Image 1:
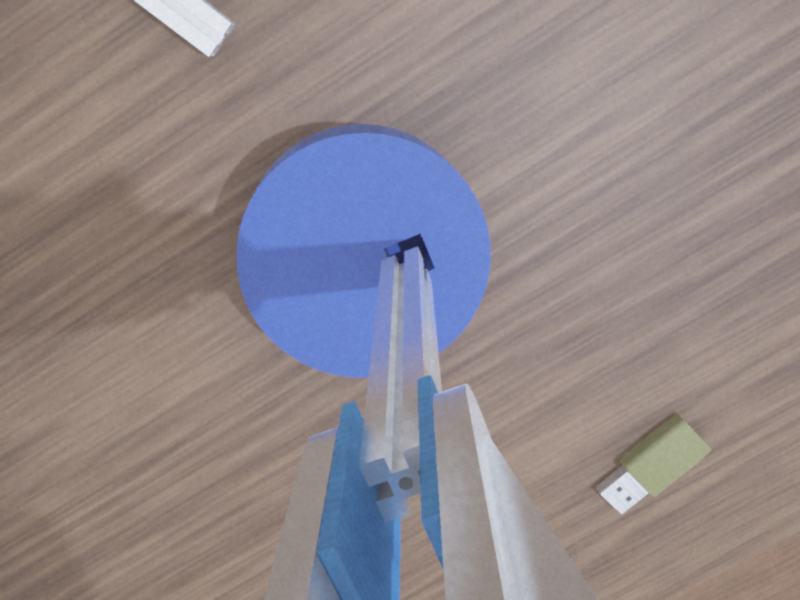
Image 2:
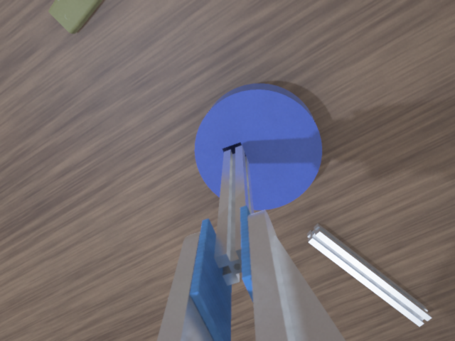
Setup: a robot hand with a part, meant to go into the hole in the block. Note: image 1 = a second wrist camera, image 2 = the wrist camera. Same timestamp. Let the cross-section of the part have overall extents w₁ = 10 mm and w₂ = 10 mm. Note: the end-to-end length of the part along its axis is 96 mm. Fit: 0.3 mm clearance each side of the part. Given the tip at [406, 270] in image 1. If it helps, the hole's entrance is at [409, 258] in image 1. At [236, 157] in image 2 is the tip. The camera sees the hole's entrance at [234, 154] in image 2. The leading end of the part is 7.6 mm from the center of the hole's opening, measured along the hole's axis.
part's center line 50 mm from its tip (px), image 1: [406, 349]
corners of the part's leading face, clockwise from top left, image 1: [381, 260], [417, 246], [431, 281], [395, 294]
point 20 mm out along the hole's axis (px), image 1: [417, 281]
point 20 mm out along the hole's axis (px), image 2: [231, 167]
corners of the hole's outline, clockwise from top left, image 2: [222, 148], [240, 142], [247, 159], [229, 166]
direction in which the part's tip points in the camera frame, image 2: [0.02, -0.35, 0.94]
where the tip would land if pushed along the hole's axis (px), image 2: [237, 152]
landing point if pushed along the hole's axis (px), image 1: [404, 262]
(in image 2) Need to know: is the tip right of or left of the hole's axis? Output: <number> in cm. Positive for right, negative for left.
+0.1
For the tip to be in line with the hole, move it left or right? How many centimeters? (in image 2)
left, 0.1 cm
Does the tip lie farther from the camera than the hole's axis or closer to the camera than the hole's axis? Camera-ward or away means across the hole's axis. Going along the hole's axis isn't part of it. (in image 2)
closer
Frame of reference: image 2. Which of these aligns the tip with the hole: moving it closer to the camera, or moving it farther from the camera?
farther
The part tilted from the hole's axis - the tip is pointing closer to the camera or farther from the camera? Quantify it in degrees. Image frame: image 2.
farther, 2°
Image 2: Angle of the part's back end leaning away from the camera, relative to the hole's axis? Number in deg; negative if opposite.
-2
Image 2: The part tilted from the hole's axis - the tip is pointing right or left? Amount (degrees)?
left, 5°
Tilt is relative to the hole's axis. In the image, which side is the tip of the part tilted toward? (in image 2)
Left
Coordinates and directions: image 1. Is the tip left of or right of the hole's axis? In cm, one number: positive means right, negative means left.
-0.2
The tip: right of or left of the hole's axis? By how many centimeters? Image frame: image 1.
left, 0.2 cm
